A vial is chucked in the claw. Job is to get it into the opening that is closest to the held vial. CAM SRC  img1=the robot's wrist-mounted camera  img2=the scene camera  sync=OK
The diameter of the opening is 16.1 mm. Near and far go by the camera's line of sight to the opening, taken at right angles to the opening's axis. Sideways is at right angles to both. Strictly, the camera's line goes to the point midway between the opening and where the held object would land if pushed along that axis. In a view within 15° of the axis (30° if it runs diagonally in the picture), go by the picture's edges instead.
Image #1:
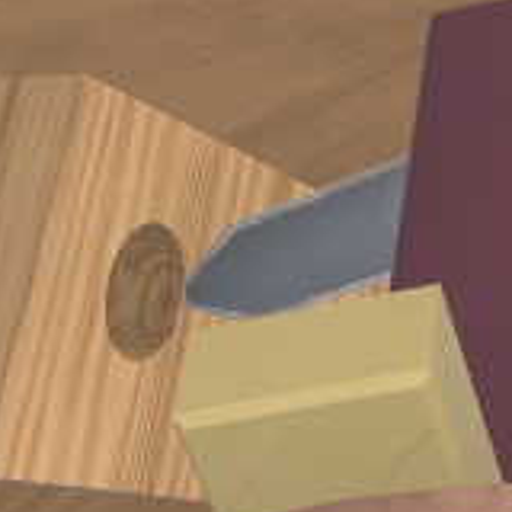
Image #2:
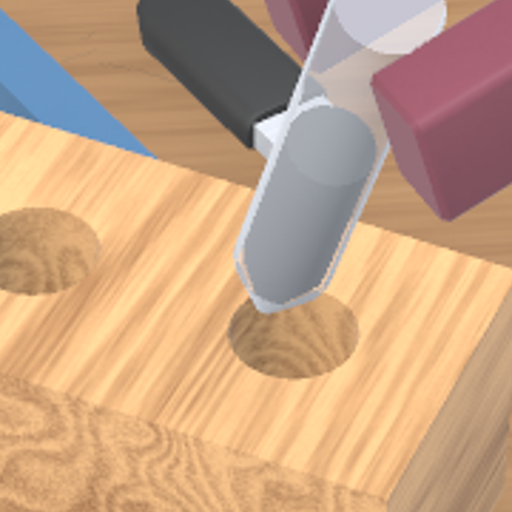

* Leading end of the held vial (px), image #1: [188, 294]
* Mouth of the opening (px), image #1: [146, 290]
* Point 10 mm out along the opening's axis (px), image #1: [214, 293]
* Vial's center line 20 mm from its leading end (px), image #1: [300, 253]
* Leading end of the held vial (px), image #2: [266, 302]
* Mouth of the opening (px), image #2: [293, 332]
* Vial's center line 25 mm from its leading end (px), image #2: [307, 203]
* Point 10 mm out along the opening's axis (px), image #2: [294, 273]
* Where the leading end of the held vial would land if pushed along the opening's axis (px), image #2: [266, 325]
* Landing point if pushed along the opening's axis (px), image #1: [162, 293]

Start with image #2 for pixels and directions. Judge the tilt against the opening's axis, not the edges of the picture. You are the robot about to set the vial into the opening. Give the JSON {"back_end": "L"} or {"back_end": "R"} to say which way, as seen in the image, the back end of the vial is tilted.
{"back_end": "R"}

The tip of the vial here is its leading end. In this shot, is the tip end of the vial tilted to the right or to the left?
It's tilted to the left.

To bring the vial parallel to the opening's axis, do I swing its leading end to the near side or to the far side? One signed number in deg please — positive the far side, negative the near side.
-18

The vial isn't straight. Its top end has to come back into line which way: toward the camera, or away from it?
away

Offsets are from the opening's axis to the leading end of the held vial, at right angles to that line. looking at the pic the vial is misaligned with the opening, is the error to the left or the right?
to the left

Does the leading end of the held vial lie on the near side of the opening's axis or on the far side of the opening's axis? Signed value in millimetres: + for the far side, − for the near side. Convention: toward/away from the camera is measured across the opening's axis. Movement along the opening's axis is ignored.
1

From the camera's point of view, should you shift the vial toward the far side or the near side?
The near side

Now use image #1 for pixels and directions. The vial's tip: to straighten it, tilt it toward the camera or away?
Toward, by 16°.

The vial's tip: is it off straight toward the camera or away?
Away, by 16°.
